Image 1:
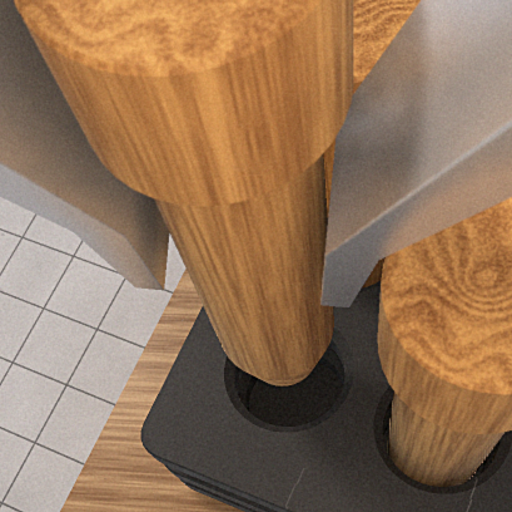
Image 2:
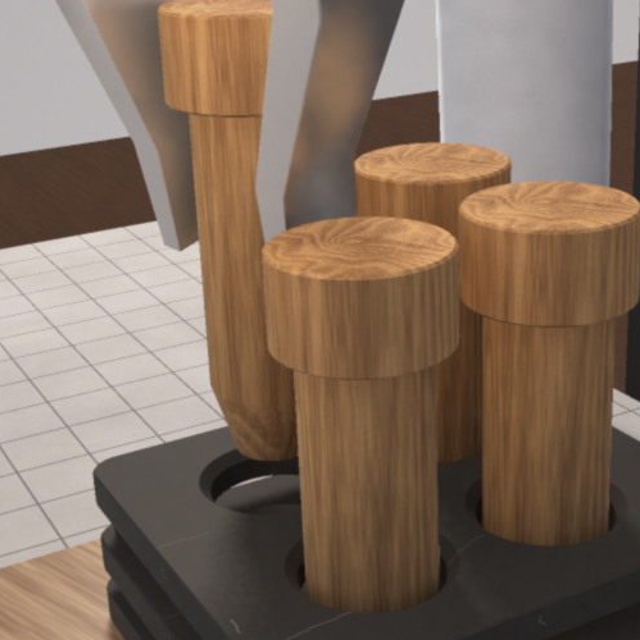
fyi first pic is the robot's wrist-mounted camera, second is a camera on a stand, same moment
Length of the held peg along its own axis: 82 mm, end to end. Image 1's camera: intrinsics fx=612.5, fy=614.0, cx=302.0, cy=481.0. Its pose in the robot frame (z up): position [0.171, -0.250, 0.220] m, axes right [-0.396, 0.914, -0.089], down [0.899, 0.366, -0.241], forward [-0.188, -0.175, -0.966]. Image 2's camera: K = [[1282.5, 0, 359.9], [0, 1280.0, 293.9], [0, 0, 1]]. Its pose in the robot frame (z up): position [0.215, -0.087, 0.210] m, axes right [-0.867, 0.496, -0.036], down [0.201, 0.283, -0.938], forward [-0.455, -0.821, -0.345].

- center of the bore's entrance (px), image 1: (288, 370)
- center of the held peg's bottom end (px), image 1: (283, 354)
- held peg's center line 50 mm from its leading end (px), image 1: (242, 191)
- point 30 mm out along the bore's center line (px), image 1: (269, 299)
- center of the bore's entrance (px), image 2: (276, 475)
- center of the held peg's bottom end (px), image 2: (275, 443)
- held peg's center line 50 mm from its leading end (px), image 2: (259, 188)
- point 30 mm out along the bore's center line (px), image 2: (266, 329)
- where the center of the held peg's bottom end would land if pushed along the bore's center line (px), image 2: (277, 474)
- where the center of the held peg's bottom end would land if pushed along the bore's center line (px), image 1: (287, 367)
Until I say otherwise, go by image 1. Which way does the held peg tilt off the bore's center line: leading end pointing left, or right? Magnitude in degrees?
0°
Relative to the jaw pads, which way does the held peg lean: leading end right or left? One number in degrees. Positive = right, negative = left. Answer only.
6
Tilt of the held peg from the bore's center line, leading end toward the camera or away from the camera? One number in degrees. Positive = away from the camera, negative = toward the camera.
0
